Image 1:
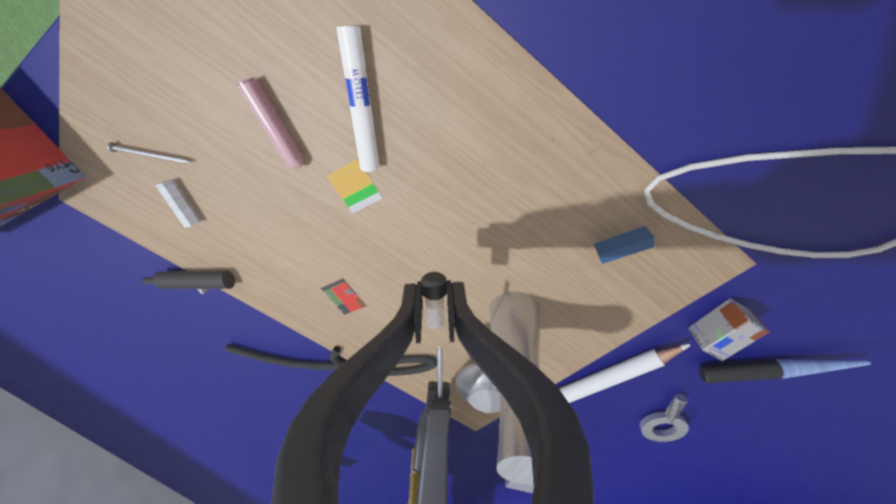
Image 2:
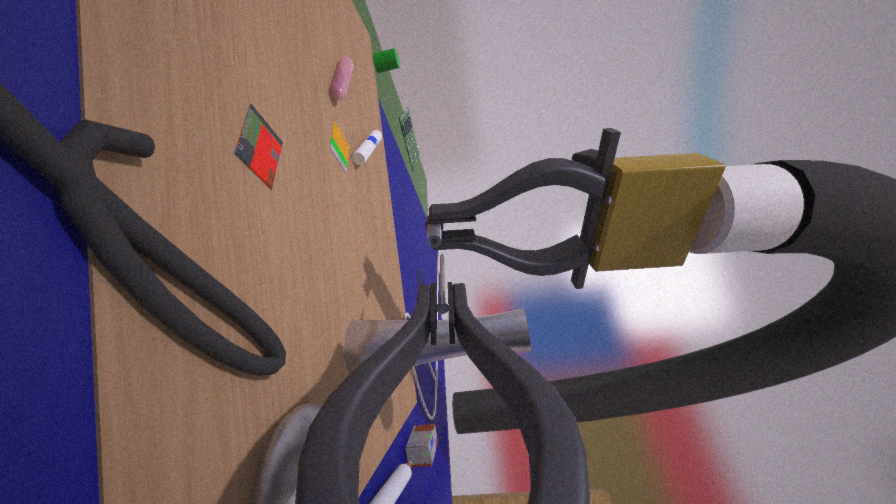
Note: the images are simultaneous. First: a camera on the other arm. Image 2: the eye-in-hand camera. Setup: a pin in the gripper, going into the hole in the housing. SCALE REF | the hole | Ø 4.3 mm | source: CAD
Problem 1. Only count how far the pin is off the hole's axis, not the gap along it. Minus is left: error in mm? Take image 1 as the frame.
1.5 mm

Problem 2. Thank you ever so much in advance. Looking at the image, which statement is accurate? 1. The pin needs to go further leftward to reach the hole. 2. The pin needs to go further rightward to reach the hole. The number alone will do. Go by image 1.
1

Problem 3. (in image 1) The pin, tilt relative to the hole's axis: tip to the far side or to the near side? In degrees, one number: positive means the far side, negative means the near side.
0

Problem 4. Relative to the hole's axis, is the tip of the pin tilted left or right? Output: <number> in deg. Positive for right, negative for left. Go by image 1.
2

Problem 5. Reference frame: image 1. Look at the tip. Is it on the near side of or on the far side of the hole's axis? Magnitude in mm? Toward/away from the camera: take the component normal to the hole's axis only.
4.7 mm to the near side

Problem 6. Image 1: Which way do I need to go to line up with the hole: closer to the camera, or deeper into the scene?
Deeper into the scene.
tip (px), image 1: (440, 345)
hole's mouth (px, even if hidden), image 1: (435, 323)
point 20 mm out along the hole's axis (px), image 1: (437, 352)
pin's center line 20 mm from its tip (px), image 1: (440, 373)
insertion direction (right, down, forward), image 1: [-0.02, -0.87, -0.50]
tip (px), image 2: (442, 253)
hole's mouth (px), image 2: (434, 241)
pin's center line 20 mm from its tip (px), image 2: (442, 272)
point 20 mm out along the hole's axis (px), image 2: (433, 260)
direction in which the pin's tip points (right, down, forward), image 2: [-0.01, -0.52, 0.85]
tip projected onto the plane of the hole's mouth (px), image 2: (442, 243)
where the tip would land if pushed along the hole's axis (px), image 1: (439, 329)
